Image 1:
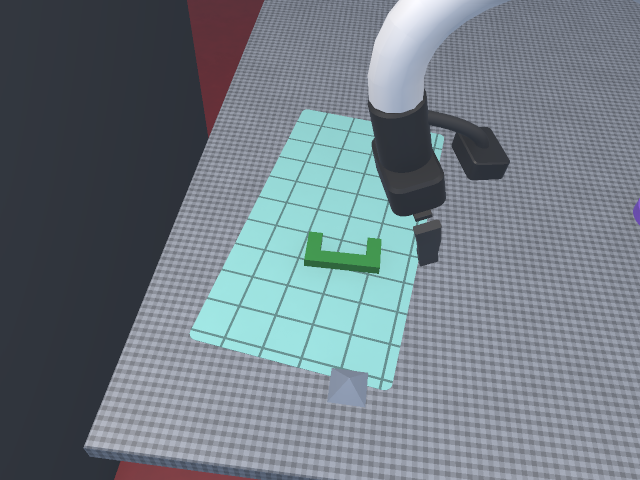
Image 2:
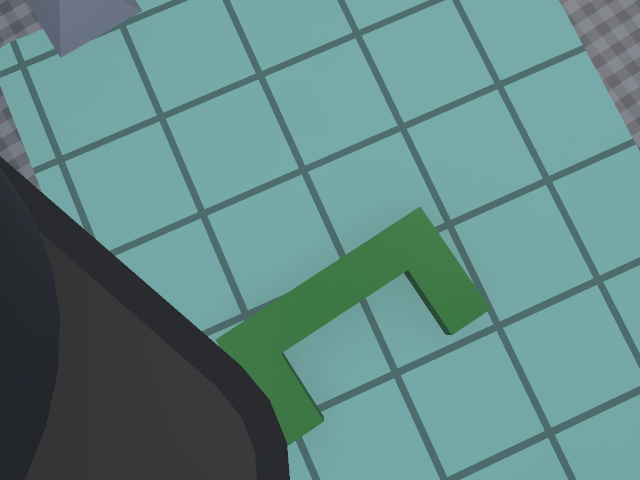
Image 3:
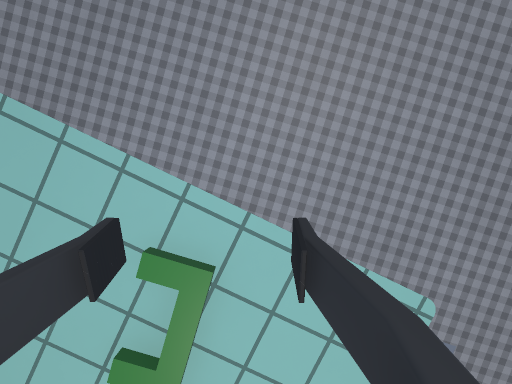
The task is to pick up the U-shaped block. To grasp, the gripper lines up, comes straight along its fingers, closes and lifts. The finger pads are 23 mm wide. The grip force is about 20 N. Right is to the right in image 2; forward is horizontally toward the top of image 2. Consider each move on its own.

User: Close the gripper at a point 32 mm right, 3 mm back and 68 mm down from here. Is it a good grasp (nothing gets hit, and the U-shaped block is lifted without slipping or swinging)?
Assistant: No

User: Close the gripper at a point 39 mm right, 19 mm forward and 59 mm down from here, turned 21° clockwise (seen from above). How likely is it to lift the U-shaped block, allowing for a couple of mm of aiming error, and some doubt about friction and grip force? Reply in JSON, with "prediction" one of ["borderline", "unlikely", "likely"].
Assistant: {"prediction": "unlikely"}

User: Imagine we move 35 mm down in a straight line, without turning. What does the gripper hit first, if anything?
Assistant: Nothing

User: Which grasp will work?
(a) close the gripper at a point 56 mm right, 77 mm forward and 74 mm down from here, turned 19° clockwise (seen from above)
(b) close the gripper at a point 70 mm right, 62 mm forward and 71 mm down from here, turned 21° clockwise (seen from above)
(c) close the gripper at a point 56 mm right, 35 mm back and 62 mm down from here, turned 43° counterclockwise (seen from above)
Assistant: (b)

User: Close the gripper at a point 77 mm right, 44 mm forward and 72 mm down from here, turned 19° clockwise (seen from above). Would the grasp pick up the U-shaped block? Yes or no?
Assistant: Yes

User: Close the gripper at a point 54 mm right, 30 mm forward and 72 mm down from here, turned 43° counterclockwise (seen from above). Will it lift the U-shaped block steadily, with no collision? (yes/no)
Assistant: no

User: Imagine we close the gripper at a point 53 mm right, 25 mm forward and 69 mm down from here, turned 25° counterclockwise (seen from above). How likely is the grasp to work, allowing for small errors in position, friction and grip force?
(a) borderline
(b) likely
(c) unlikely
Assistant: a

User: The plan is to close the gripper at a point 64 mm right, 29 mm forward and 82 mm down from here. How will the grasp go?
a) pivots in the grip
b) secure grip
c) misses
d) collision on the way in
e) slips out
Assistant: d
